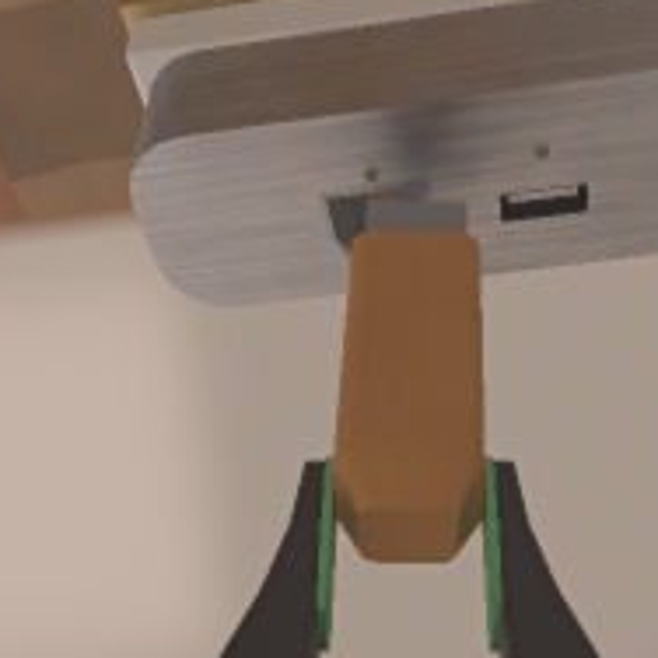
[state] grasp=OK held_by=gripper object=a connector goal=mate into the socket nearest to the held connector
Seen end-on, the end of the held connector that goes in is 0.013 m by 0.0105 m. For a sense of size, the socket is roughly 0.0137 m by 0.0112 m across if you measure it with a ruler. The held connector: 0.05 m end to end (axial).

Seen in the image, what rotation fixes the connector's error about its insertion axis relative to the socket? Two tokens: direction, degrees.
anticlockwise 8
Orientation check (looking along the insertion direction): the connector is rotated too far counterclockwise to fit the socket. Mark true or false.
False
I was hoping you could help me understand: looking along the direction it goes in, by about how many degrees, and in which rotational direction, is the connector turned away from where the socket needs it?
8° clockwise
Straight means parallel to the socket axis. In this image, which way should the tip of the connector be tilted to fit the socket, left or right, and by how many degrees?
Left, 3 degrees
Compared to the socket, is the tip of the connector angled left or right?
Right.
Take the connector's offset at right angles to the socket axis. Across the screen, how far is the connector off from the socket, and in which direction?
4.9 mm to the right
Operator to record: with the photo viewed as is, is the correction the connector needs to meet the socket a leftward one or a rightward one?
Leftward
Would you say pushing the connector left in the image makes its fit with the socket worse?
No
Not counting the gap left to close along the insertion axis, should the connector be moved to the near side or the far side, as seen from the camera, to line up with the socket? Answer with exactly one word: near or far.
far
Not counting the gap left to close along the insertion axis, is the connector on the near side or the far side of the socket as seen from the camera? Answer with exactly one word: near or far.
near
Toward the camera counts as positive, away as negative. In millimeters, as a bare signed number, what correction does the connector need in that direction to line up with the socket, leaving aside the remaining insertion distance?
-4.6
